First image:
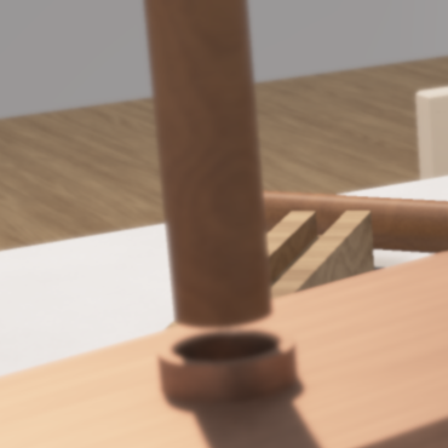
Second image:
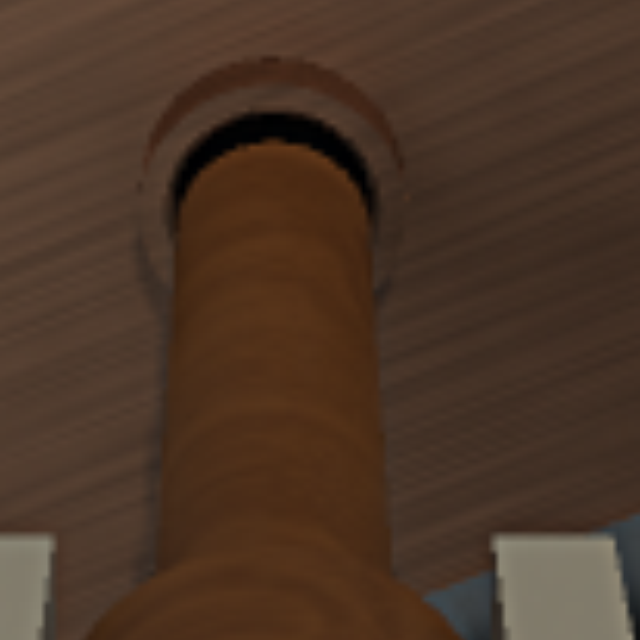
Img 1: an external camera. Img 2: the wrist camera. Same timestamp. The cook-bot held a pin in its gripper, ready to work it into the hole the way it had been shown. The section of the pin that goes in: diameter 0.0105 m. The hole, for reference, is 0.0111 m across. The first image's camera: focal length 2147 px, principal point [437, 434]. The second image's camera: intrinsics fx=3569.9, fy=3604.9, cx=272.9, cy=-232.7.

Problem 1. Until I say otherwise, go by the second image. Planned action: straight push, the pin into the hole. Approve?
Yes. It's lined up and straight, so push it straight in.
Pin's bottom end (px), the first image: [223, 314]
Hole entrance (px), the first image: [226, 344]
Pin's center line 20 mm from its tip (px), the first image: [207, 128]
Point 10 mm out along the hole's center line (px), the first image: [218, 254]
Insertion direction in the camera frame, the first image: [0.05, 0.94, 0.33]
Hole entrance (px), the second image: [272, 211]
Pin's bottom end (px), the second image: [273, 233]
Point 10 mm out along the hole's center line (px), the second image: [272, 284]
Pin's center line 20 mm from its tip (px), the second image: [273, 392]
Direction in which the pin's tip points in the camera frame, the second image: [0.00, -0.26, 0.97]
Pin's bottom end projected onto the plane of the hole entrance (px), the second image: [273, 210]
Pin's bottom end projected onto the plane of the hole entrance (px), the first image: [226, 344]
